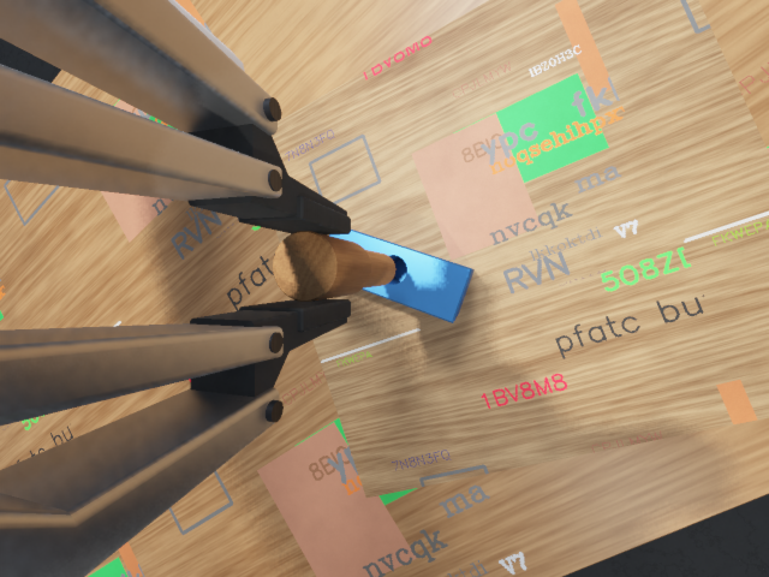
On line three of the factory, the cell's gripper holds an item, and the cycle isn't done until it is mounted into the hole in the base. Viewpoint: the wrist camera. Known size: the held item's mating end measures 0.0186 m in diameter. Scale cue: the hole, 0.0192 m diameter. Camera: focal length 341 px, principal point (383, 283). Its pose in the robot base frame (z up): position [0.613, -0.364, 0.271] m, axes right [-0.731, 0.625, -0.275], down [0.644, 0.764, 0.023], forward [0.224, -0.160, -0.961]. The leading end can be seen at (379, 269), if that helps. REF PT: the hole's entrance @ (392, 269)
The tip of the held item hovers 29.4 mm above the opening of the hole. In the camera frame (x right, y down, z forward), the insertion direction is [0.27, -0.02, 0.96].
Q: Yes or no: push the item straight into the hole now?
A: Yes. It's lined up and straight, so guide it straight in.
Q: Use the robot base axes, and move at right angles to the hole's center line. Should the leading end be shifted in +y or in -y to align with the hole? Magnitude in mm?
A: -y, 0.2 mm
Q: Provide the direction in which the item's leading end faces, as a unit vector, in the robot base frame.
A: [0.00, -0.01, -1.00]
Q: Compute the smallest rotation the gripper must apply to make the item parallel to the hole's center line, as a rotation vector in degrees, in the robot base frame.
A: [0, 0, 0]
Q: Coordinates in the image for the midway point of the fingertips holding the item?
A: (325, 267)
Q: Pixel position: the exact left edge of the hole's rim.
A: (378, 269)
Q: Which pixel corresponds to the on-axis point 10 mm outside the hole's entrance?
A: (388, 269)
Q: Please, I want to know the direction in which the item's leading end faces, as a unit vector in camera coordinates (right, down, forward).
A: [0.27, -0.03, 0.96]
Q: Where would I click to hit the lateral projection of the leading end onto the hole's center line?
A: (379, 269)
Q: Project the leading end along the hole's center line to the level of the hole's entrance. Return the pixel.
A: (392, 270)
